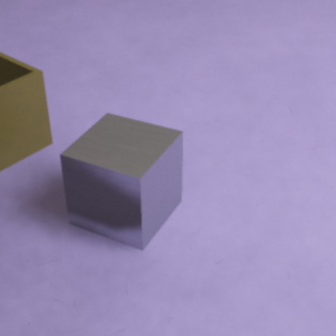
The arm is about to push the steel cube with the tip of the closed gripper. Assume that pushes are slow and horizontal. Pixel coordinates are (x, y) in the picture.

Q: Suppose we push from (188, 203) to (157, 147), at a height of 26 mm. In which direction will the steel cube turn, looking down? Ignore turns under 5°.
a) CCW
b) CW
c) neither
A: a

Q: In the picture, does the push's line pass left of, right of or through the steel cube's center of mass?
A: Right of it

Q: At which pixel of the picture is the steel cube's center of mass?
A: (124, 178)

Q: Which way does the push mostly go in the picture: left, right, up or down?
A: up
